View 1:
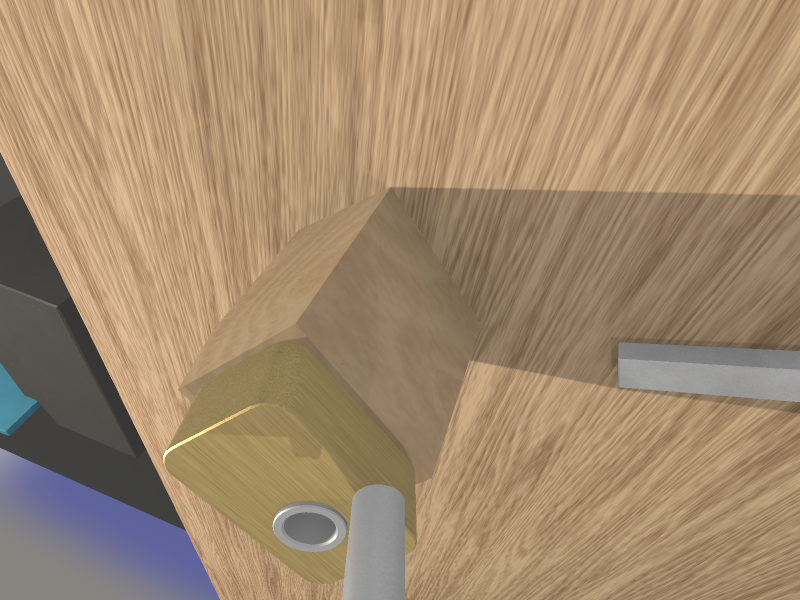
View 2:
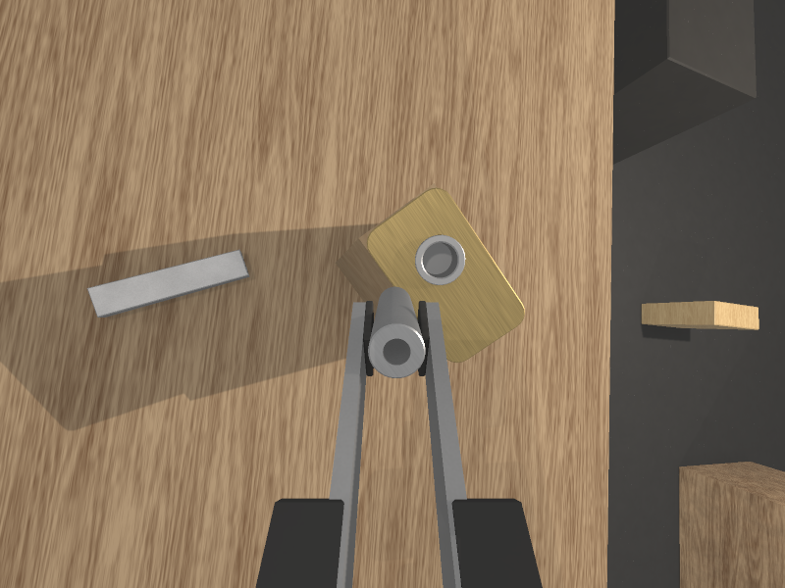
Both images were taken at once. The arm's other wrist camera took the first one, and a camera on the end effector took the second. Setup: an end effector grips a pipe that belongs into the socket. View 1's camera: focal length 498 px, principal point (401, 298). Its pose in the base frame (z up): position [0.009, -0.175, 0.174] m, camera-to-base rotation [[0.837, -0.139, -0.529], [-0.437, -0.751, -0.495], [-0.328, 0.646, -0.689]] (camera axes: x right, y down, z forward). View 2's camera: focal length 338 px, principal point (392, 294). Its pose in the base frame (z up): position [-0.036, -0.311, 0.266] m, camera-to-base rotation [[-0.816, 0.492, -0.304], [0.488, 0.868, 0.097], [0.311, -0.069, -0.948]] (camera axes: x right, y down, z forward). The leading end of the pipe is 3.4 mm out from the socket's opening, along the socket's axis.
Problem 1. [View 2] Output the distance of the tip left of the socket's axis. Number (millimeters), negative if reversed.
22
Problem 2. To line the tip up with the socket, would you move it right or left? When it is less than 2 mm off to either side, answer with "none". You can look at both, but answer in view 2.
Right
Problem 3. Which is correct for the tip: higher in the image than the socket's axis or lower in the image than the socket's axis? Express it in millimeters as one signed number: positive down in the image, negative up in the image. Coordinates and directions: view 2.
20
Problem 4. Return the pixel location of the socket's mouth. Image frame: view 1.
(309, 530)
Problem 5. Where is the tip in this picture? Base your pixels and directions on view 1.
(378, 502)
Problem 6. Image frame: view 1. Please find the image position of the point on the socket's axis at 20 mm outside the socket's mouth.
(298, 593)
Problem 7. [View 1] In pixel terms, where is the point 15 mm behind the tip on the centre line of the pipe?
(376, 549)
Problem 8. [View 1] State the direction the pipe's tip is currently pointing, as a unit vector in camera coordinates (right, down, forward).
[0.01, -0.51, 0.86]
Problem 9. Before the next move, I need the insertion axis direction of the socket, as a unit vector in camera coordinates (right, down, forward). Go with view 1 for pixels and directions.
[0.01, -0.51, 0.86]
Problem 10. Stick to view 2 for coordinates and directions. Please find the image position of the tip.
(394, 302)
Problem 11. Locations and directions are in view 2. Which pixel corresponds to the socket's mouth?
(440, 260)
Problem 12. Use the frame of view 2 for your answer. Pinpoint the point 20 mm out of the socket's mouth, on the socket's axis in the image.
(447, 263)
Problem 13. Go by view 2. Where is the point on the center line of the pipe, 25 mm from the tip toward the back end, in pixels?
(395, 314)
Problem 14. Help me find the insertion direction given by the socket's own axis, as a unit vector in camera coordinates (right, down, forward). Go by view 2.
[0.00, -0.16, 0.99]
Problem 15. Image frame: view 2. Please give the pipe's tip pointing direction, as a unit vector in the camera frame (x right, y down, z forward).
[0.00, -0.16, 0.99]
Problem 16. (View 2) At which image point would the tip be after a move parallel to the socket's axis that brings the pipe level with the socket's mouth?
(394, 301)
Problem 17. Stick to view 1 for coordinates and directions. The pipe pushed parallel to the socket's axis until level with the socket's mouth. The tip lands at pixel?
(379, 492)
